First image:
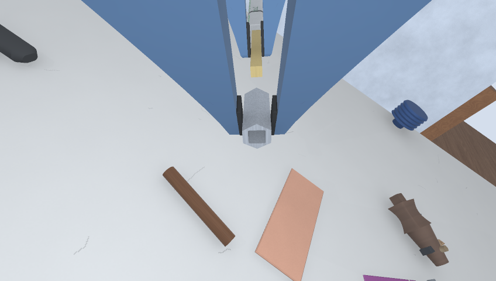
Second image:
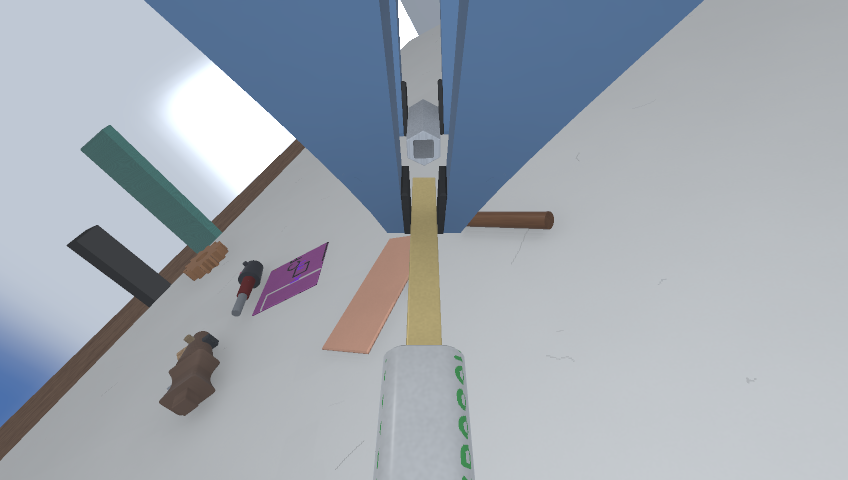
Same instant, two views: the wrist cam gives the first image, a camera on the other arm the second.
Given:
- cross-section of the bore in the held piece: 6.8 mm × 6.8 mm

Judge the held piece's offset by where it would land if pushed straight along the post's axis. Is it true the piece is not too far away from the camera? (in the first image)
No
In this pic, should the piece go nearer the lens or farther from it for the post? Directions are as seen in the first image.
Nearer
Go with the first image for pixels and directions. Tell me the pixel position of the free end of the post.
(256, 71)
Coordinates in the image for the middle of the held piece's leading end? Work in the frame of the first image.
(256, 99)
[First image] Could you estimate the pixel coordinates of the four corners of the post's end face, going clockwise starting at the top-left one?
(250, 66), (262, 65), (262, 76), (250, 77)
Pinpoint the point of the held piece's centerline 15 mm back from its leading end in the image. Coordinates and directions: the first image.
(256, 119)
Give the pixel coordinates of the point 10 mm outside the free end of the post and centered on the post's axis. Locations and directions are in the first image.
(256, 81)
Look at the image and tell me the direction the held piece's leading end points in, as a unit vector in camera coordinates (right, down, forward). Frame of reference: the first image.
[0.03, -0.68, 0.73]
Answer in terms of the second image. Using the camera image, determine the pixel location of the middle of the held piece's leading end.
(423, 149)
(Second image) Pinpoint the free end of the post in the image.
(424, 187)
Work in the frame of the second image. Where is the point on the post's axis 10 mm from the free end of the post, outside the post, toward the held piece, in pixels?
(424, 168)
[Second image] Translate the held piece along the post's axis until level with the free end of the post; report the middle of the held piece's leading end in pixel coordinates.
(423, 191)
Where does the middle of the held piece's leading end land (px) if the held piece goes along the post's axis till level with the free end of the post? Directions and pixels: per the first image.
(256, 74)
